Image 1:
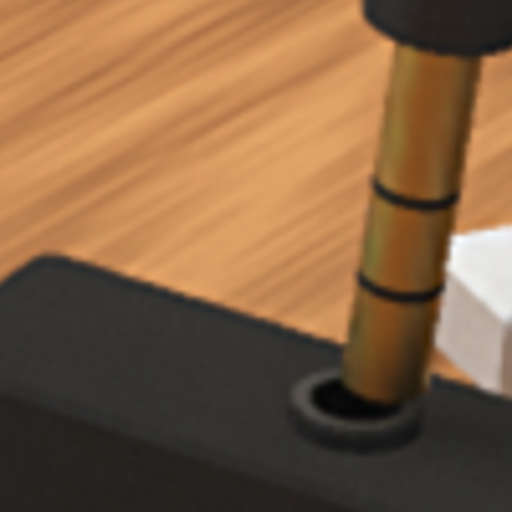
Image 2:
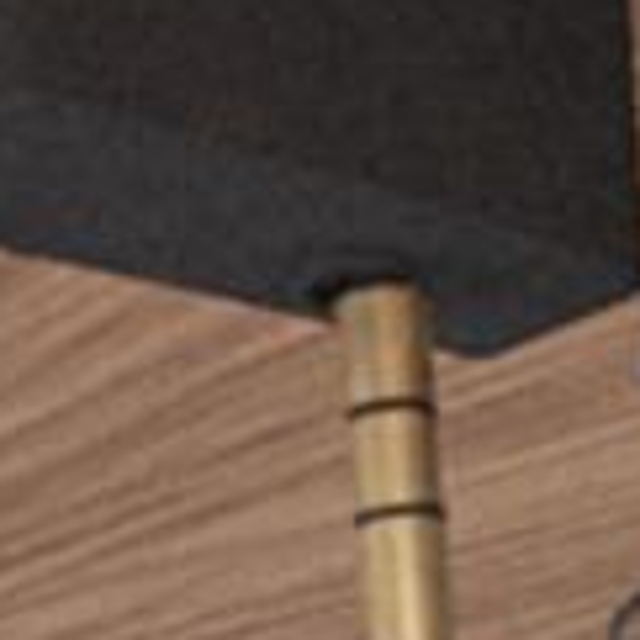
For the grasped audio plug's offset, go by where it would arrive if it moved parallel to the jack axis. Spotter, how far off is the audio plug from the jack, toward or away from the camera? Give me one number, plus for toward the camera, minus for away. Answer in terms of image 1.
-1.2 mm
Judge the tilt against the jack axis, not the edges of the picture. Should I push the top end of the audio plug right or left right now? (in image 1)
Left
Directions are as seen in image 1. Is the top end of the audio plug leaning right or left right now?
Right
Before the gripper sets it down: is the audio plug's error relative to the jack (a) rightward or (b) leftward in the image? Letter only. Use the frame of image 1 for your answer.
a
